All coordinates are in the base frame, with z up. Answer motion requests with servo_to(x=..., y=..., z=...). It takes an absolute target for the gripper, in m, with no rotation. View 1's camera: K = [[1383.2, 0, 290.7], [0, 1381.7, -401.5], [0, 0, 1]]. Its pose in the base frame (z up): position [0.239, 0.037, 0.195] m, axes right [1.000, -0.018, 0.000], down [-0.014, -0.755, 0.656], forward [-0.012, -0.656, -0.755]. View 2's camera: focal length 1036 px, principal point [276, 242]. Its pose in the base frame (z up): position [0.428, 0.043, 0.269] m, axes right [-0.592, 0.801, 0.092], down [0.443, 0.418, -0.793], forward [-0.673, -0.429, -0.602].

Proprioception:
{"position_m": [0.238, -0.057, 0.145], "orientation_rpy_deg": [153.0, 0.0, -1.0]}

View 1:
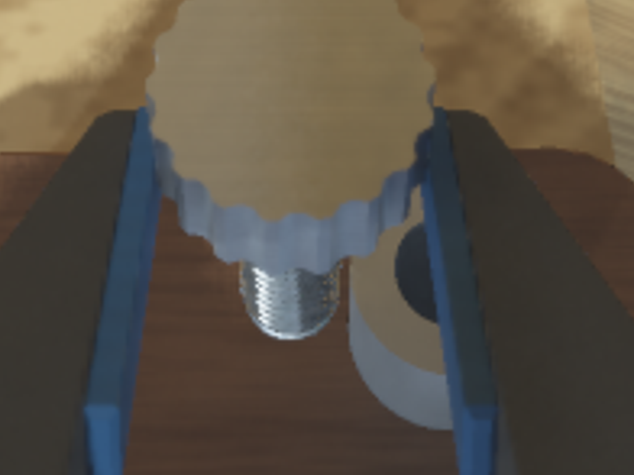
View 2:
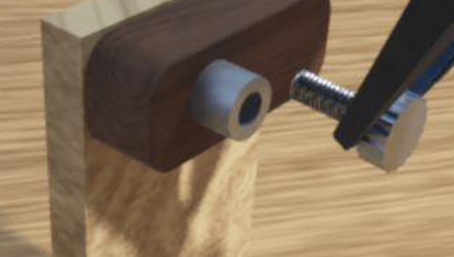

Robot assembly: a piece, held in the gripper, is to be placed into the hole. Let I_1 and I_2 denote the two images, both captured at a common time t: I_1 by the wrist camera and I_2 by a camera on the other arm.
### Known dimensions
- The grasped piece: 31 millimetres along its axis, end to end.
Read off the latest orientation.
[153.0, 0.0, -1.0]
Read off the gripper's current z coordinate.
0.145
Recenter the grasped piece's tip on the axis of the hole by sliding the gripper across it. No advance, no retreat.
servo_to(x=0.251, y=-0.057, z=0.142)
